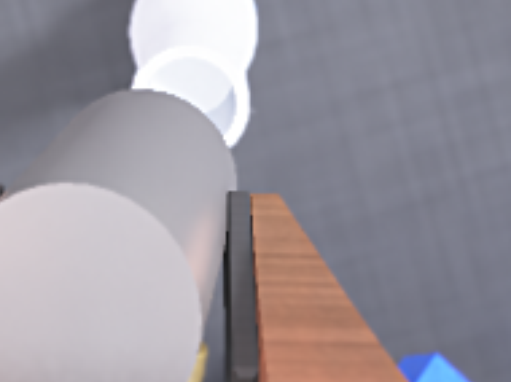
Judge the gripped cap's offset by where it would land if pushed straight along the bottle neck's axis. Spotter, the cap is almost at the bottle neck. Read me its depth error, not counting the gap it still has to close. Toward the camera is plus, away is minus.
-3.2 mm

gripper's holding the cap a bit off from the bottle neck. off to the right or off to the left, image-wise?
to the left

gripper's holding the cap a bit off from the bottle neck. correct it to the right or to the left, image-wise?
to the right

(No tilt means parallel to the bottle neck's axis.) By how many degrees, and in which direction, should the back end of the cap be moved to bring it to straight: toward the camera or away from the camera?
2°, away from the camera

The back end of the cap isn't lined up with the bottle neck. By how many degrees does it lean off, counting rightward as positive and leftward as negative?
-7°

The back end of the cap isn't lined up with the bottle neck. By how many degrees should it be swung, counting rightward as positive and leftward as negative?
+7°
